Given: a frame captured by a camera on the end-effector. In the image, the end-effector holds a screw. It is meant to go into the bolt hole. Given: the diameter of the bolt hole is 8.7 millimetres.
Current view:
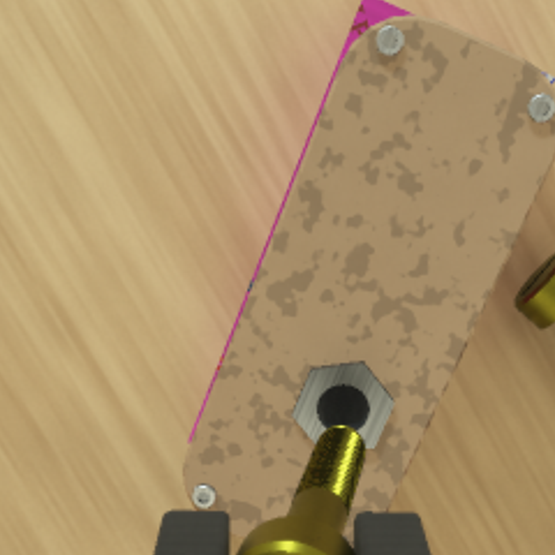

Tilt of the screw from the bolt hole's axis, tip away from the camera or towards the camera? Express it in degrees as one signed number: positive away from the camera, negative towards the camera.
0
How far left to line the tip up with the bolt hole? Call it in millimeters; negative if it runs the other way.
-0.1
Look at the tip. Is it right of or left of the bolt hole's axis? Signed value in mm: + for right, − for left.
-0.1
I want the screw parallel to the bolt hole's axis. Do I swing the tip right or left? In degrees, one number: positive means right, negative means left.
-7
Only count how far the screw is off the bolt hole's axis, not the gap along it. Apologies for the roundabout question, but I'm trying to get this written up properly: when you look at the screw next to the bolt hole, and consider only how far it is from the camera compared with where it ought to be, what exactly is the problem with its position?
It's too far from the camera
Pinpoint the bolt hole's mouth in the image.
(343, 409)
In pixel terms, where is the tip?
(341, 448)
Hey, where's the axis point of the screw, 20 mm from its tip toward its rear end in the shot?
(323, 500)
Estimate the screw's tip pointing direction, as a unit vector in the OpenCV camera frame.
[0.13, -0.33, 0.93]
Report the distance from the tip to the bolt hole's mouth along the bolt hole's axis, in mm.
11.4
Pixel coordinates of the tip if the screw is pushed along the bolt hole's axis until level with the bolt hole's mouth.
(342, 423)
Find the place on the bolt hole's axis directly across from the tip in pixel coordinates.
(342, 433)
